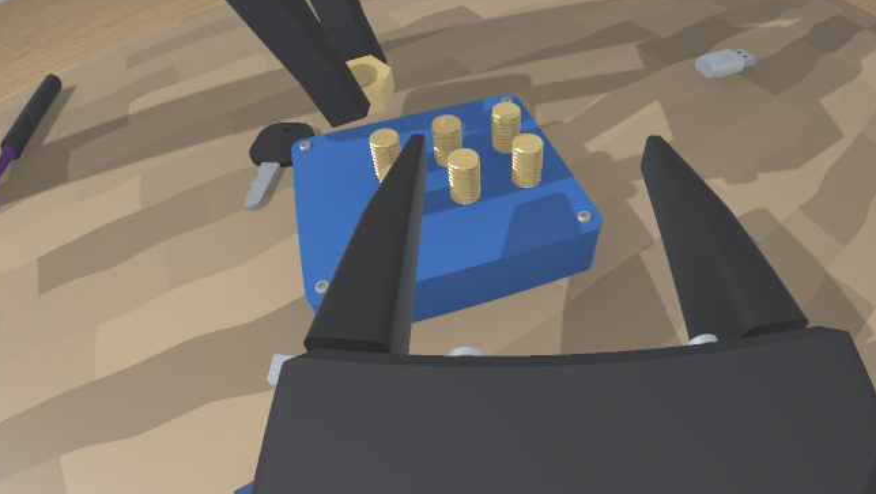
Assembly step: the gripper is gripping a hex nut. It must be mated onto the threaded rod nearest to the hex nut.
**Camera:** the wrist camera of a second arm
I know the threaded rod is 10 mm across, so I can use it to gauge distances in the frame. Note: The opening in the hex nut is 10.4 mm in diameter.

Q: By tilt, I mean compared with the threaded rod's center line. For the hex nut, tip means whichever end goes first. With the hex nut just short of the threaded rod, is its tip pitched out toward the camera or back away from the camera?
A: Back away from the camera
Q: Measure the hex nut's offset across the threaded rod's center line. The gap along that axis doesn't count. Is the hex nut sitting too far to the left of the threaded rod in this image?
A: Yes
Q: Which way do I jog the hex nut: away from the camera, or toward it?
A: toward
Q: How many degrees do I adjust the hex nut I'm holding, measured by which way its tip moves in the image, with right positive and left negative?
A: -3°
